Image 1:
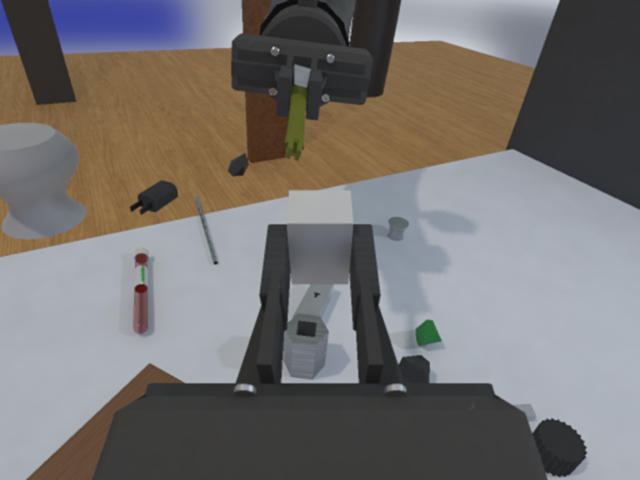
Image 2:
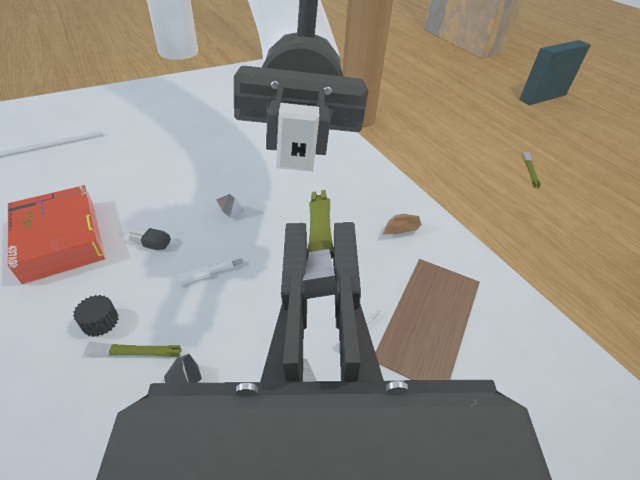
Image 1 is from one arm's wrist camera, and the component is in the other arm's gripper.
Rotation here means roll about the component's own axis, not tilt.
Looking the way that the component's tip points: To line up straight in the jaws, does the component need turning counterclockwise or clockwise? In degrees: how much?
10.1° clockwise
